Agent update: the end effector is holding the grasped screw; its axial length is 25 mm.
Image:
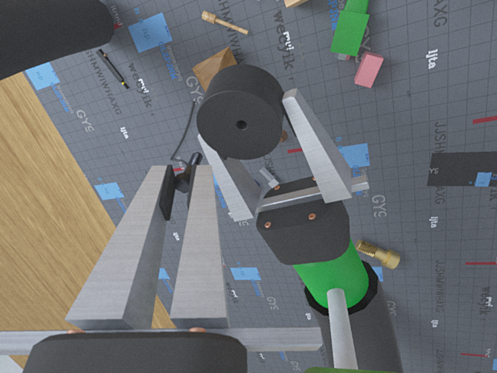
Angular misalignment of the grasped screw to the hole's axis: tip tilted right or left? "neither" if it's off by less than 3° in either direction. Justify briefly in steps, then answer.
Tip at (197, 155)
20 mm back along its center line: (185, 180)
If it were straight, that would be at (188, 182)
The difference has a component of 2.8 px left
At about 1.99 px/mm, that's 2.8 / 1.99 = 1.4 mm
Its tail end leans asin(1.4 / 20) = 4° that way, so its tip points right
Answer: Right
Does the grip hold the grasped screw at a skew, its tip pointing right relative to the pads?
Yes
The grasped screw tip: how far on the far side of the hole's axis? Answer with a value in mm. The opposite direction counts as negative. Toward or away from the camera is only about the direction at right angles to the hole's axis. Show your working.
Tip at (197, 155), hole at (241, 125)
Gap along the axis ≈ 22.4 mm
Pushed straight in, it lands at (207, 129)
Its miss has a component of 14.8 px away from the camera
Scale that way ≈ 1.29 px/mm
Offset = 14.8 / 1.29 = 11.5 mm
Answer: 11.5
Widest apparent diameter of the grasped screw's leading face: 11 px
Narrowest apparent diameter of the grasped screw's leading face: 7 px
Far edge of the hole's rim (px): (240, 129)
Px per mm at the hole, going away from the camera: 1.3
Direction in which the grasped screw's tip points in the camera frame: [0.20, -0.72, 0.67]
